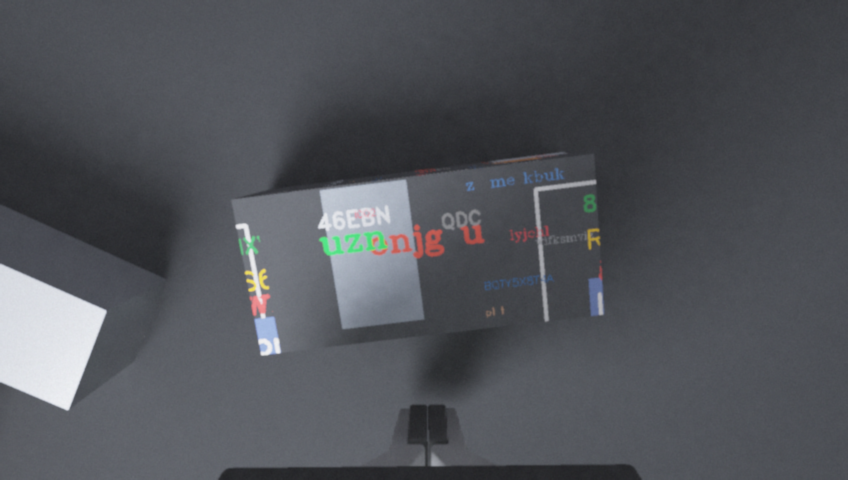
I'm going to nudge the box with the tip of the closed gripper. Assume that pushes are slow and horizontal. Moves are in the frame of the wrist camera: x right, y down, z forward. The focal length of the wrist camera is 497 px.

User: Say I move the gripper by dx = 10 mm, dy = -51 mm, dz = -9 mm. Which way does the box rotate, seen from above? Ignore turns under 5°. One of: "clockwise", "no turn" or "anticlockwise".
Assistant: anticlockwise
